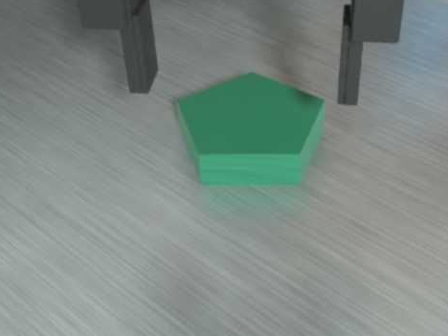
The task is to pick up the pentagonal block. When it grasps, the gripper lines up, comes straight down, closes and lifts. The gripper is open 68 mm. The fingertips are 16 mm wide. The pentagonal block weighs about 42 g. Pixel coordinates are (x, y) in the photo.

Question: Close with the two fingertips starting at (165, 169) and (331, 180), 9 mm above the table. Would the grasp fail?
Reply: No
